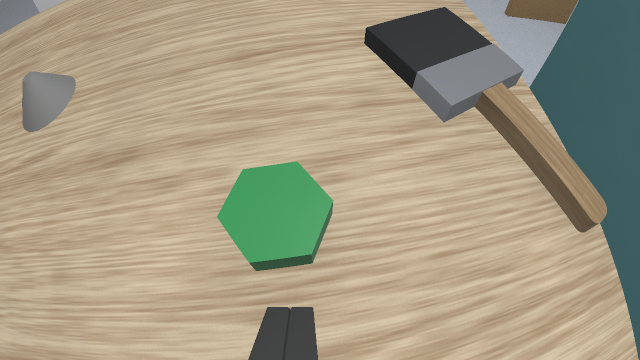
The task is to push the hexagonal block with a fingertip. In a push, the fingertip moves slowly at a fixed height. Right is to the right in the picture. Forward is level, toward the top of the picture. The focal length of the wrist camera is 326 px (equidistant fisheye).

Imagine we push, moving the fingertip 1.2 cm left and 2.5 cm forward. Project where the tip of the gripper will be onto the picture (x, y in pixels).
(260, 250)

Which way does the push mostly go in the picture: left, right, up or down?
up

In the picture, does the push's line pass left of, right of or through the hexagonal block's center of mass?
Left of it

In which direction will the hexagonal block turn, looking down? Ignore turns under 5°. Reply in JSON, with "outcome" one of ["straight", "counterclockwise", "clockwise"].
{"outcome": "clockwise"}
